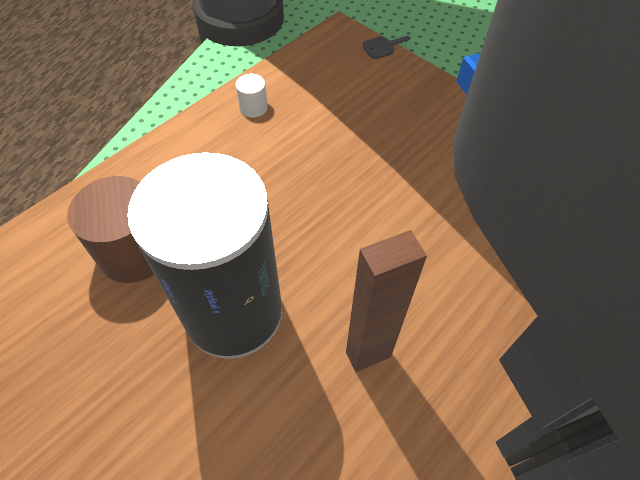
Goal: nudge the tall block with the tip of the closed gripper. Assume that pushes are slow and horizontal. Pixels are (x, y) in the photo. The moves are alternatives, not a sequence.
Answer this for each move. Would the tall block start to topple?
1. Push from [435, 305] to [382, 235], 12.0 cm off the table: Yes
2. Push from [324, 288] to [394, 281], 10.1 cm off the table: Yes
